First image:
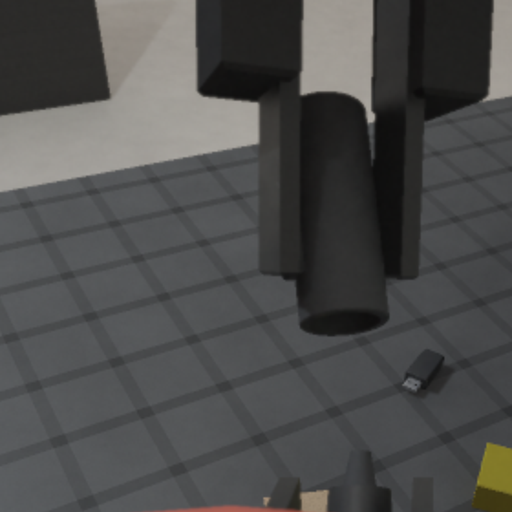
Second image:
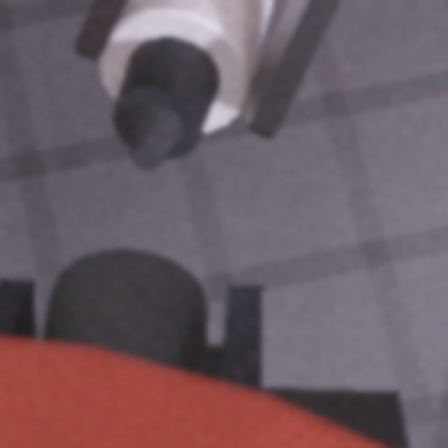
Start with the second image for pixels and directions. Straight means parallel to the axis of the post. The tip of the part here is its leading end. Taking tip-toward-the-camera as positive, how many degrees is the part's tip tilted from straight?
-3 degrees
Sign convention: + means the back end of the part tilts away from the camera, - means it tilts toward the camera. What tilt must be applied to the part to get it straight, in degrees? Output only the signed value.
+3
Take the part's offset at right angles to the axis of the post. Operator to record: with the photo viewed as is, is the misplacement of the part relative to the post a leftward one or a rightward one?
Rightward
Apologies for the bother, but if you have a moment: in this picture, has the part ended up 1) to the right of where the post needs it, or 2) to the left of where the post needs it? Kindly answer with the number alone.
1
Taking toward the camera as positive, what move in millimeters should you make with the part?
-1 mm
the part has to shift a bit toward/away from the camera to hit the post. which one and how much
away, 1 mm
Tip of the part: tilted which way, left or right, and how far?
7° to the left
